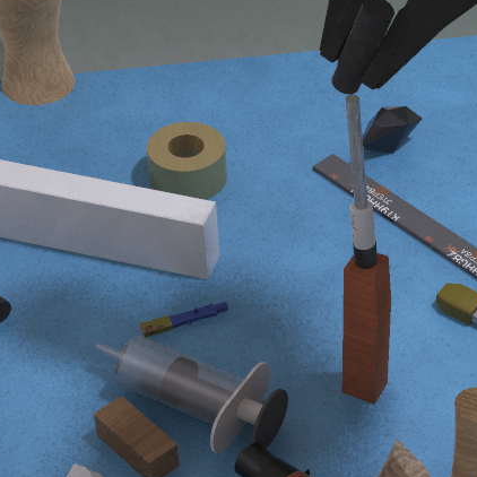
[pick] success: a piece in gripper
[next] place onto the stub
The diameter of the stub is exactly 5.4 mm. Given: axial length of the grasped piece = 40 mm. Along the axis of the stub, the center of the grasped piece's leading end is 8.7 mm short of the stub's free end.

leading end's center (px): (345, 83)
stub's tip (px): (352, 98)
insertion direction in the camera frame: [0.04, 0.73, 0.68]
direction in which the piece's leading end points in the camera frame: [-0.33, 0.56, 0.76]
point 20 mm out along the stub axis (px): (348, 54)
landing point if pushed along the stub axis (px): (346, 102)

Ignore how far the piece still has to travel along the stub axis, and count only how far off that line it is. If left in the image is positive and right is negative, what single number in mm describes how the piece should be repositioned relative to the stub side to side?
-2.2 mm

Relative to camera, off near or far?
Near

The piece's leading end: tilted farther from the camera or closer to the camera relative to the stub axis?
farther
